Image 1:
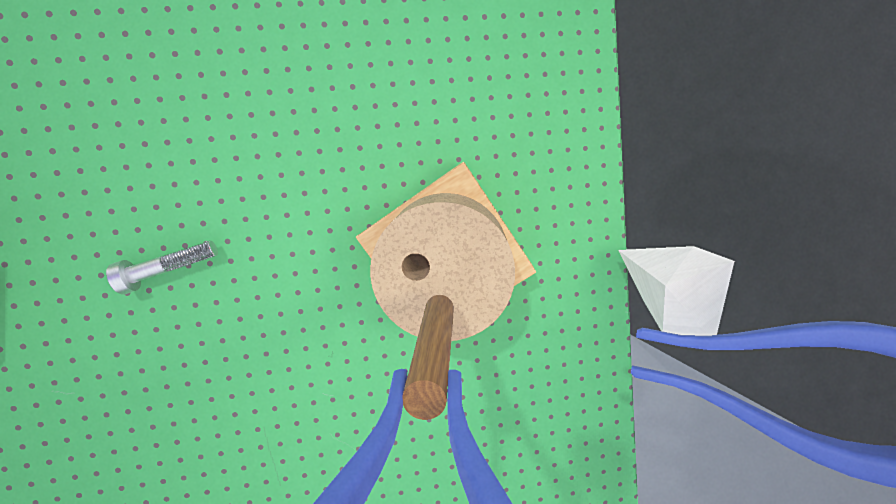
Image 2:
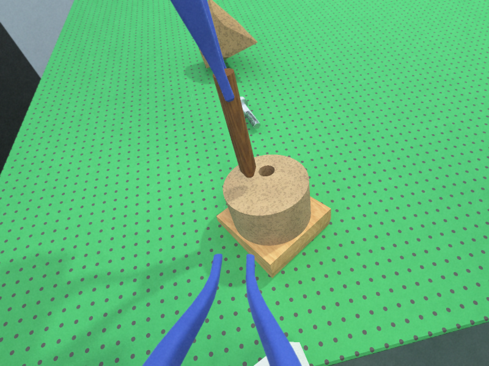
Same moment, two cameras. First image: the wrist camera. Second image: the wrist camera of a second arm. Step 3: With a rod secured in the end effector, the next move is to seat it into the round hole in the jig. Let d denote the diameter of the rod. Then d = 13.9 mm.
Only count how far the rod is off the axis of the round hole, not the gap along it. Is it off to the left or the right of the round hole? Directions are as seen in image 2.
left

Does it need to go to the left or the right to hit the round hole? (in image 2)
right

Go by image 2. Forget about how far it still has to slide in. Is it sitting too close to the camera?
Yes

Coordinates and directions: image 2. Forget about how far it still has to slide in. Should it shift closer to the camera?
No

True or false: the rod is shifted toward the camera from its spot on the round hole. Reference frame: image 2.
True
